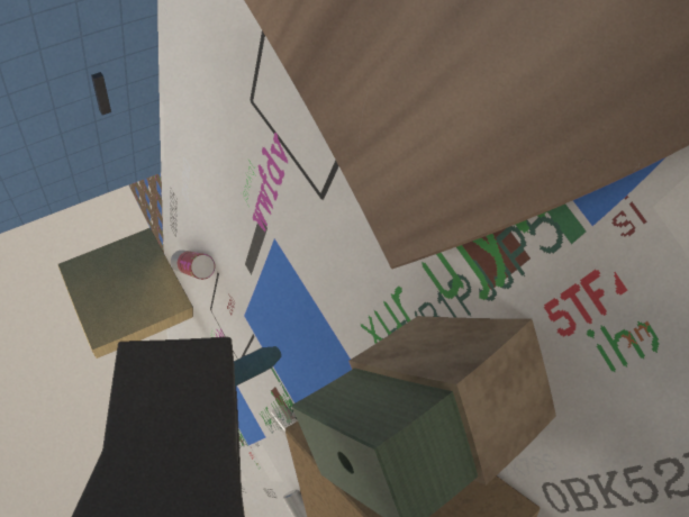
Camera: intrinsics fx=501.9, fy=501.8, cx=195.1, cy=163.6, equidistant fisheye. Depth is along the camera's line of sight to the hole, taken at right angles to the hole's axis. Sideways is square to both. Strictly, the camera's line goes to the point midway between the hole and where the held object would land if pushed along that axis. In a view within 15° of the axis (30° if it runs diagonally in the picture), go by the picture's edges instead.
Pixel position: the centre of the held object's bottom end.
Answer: (278, 352)
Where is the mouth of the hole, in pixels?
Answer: (345, 462)
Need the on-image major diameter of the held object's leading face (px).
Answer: 13 px
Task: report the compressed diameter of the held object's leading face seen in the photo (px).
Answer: 5 px
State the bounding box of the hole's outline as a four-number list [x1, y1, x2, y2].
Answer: [337, 451, 353, 473]
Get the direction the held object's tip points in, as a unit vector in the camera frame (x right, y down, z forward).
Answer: [0.89, -0.29, 0.37]
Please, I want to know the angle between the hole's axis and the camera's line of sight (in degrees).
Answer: 73°
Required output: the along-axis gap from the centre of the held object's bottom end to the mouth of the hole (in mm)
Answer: 1.6 mm
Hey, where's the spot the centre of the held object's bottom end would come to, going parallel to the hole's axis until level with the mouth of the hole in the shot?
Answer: (285, 348)
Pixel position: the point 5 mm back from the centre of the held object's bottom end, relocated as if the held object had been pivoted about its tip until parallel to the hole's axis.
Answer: (255, 363)
